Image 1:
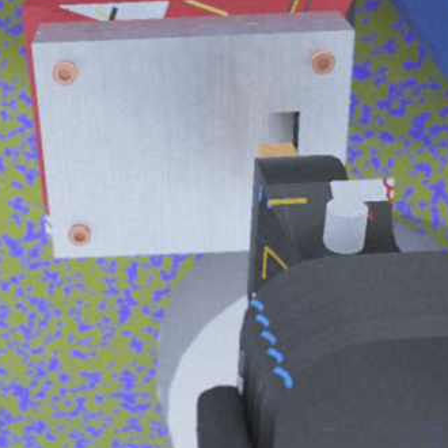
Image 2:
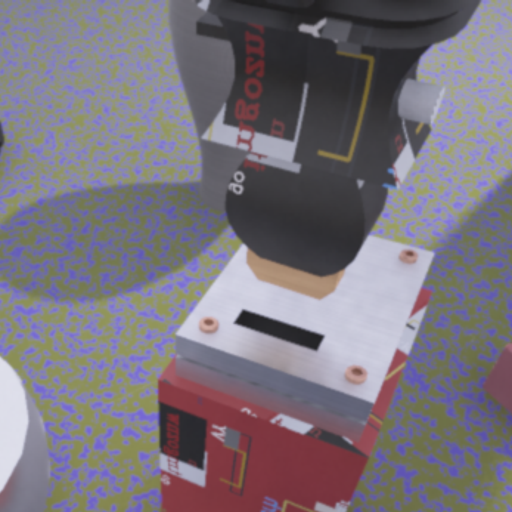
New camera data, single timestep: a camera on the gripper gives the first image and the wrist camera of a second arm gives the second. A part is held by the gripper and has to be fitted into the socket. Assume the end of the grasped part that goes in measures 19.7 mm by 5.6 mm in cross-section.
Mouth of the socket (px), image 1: x=282, y=160
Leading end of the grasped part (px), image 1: x=266, y=183
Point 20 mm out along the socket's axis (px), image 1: x=300, y=211
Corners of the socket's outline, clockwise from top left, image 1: x=268, y=112, x=299, y=111, x=295, y=205, x=266, y=206
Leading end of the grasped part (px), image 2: x=291, y=284
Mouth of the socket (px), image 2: x=278, y=329
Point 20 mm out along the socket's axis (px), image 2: x=292, y=251
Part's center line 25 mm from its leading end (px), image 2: x=308, y=176
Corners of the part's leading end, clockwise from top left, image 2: x=265, y=268, x=326, y=288, x=319, y=300, x=257, y=279
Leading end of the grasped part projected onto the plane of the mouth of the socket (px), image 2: x=285, y=318
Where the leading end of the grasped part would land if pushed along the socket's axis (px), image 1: x=259, y=161
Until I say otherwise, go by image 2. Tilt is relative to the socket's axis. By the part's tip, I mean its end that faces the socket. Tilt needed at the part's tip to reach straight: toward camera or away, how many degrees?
Toward, 5°
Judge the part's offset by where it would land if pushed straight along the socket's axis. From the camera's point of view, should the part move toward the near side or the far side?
Toward the near side.
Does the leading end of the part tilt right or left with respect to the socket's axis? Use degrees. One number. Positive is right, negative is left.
1
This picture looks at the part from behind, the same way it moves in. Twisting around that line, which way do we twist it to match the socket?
Counterclockwise.
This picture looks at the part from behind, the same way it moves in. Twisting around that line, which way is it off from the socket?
Clockwise.
